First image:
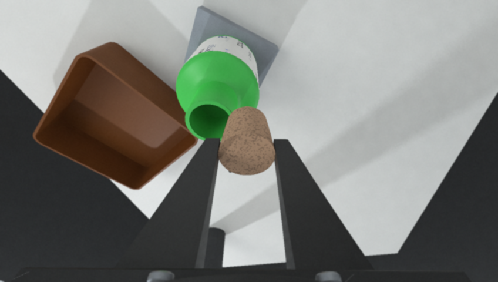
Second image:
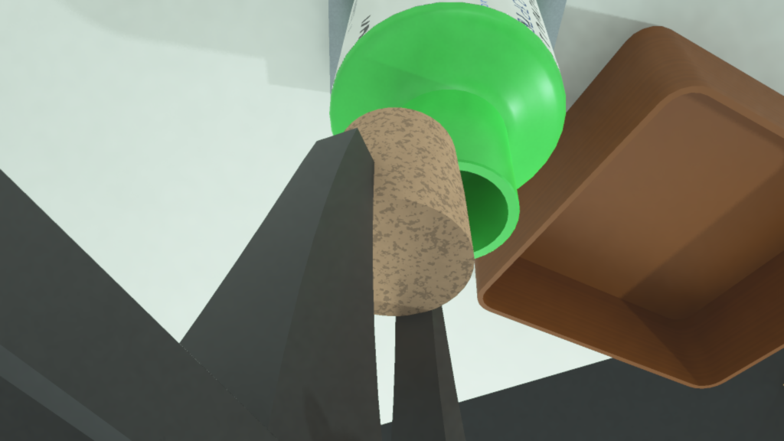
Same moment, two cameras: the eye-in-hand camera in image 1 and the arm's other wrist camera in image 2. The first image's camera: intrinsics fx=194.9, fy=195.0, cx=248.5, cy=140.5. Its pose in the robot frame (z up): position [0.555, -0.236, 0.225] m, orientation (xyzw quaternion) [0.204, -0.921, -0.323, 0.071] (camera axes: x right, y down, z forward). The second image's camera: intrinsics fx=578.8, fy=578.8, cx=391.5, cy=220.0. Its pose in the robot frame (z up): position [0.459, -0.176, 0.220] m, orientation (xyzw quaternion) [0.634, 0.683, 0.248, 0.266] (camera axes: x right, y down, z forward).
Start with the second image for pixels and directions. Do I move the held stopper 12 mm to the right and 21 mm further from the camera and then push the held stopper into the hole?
Yes. It's already straight, so go ahead.
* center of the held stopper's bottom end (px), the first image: (247, 123)
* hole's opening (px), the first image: (210, 123)
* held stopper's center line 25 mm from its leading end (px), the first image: (246, 151)
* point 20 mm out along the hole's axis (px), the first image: (205, 142)
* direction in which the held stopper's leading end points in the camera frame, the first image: [0.00, -0.62, 0.78]
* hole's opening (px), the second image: (449, 216)
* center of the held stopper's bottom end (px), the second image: (396, 158)
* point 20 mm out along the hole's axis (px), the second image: (451, 280)
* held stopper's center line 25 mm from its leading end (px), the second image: (389, 246)
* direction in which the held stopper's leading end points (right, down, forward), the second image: [0.05, -0.68, 0.74]
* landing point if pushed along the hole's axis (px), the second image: (397, 140)
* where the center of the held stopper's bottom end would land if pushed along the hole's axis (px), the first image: (247, 118)

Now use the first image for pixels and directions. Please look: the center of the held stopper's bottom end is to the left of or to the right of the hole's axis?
right

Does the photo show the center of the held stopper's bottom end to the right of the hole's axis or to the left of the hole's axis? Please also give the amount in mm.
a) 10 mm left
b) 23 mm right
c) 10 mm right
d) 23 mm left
b

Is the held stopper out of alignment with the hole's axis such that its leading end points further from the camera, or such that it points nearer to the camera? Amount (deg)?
0°

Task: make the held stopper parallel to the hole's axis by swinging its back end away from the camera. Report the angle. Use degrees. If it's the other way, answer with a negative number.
0
